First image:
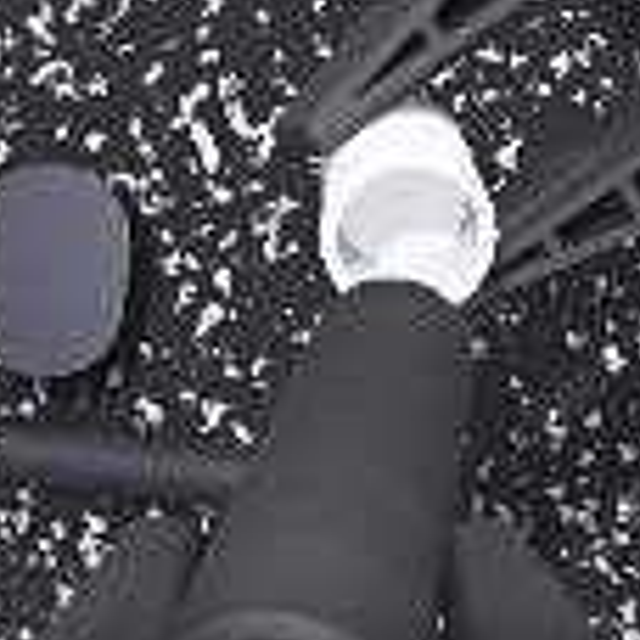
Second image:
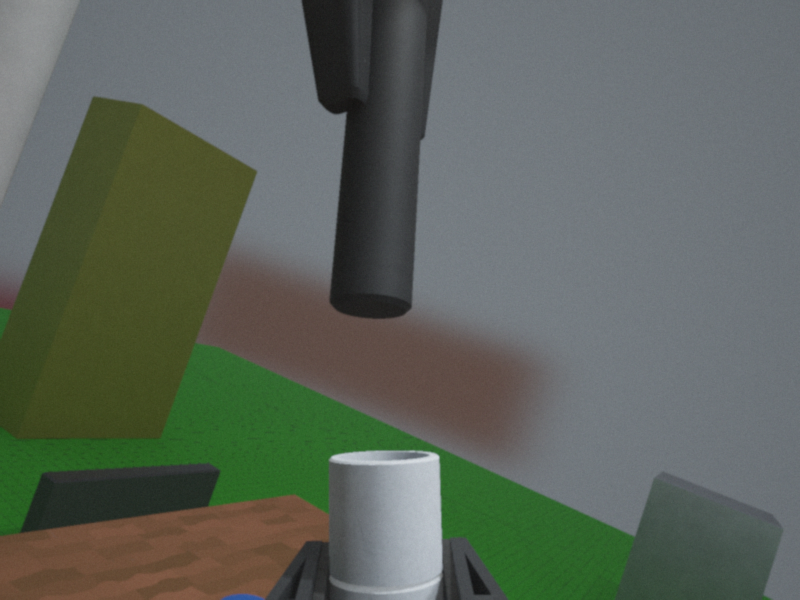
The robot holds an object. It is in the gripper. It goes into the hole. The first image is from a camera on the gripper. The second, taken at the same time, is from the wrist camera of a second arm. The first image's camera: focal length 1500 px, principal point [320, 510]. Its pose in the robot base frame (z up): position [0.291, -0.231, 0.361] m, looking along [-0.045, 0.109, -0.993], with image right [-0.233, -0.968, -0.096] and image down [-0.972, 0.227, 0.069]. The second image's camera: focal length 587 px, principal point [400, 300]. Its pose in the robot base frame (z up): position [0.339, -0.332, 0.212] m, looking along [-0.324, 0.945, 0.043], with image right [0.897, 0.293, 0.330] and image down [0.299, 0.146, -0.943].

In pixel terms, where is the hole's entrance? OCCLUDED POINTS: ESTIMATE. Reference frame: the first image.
[408, 238]
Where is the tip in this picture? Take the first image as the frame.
[393, 354]
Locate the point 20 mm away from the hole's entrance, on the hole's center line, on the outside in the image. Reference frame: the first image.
[418, 288]
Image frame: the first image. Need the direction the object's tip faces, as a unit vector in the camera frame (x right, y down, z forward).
[0.14, -0.41, 0.90]
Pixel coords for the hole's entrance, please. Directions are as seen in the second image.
[384, 455]
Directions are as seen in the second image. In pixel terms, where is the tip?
[370, 310]
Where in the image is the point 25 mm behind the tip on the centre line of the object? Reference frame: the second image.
[378, 193]
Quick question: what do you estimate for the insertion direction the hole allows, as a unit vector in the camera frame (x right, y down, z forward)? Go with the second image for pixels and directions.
[0.02, 0.99, -0.16]
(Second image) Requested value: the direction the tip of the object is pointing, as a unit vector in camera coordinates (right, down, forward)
[-0.06, 0.96, -0.27]
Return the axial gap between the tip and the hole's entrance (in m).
0.0273
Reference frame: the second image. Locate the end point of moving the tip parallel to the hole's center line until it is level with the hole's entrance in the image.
[372, 453]
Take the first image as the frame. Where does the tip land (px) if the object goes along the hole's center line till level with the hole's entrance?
[383, 276]
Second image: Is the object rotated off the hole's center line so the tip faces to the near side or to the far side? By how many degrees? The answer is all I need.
6 degrees to the near side
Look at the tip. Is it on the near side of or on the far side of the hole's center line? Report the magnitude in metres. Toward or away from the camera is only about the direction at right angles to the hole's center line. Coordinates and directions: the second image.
0.0048 m to the far side
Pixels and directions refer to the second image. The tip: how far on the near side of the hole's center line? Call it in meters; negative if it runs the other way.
-0.0048
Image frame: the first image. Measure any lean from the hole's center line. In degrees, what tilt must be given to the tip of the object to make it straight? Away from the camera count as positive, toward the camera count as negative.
-2°
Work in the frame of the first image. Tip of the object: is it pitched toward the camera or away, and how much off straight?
Away, 2°
